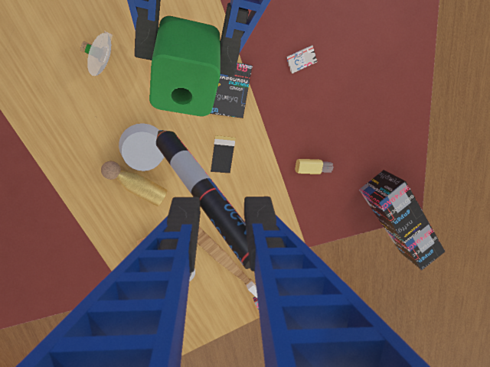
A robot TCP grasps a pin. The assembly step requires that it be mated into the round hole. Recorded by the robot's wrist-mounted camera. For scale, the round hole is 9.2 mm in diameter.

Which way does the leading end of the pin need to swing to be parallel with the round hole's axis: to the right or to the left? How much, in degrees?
Right, 32°
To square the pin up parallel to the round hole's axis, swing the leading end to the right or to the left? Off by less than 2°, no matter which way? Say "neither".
Right
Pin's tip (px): (159, 131)
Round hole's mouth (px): (181, 96)
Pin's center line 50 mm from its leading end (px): (229, 224)
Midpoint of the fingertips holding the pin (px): (222, 205)
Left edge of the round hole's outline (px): (171, 95)
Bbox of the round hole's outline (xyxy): [171, 88, 192, 105]
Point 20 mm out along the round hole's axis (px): (178, 128)
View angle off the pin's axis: 47°
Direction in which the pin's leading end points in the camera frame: [-0.57, -0.68, 0.46]
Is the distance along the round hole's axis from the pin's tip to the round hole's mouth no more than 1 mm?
No
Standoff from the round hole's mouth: 23 mm
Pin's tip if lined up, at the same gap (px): (177, 133)
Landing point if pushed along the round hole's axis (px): (165, 95)
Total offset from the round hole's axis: 7 mm
